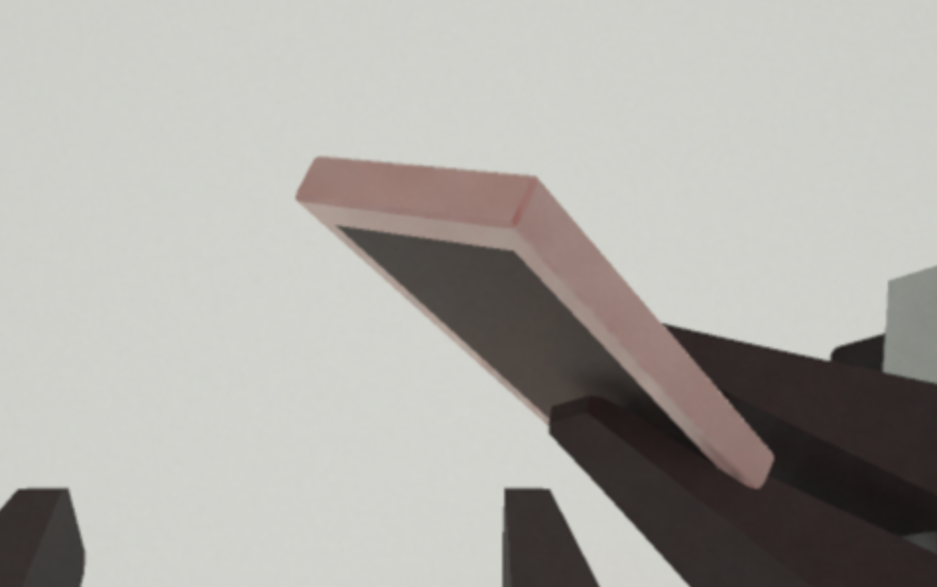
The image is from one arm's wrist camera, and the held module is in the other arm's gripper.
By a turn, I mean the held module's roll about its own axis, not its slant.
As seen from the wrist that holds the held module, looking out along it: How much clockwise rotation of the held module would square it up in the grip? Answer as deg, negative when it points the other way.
+18

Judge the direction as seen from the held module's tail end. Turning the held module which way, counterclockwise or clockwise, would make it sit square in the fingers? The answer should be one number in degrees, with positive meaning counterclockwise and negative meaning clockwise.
-18

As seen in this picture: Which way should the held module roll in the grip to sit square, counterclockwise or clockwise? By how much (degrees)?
18° counterclockwise

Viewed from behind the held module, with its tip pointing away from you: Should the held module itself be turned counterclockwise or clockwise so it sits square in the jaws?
Clockwise
